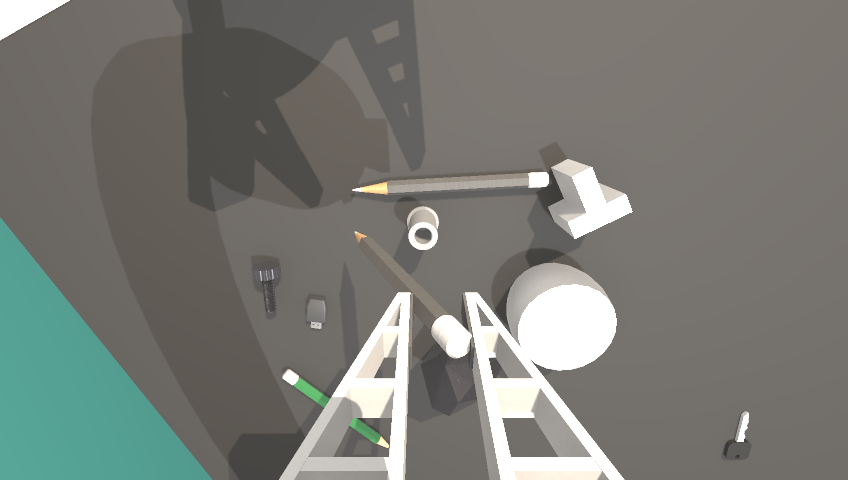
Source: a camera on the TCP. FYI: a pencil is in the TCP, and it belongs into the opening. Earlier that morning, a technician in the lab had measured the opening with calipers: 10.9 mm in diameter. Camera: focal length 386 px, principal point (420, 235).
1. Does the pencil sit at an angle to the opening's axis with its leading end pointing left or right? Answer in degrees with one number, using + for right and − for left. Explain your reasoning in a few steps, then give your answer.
Leading end at (355, 232)
50 mm back along its center line: (380, 259)
If it were straight, that would be at (339, 262)
The difference has a component of 39.5 px right
At about 2.0 px/mm, that's 39.5 / 2.0 = 19.8 mm
Its rear end leans asin(19.8 / 50) = 23° that way, so its leading end points left
Answer: -23
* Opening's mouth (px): (423, 236)
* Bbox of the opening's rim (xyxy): [414, 228, 431, 244]
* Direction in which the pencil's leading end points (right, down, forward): [-0.41, -0.29, 0.87]
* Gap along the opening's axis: 2.6 mm
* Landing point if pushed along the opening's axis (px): (355, 230)
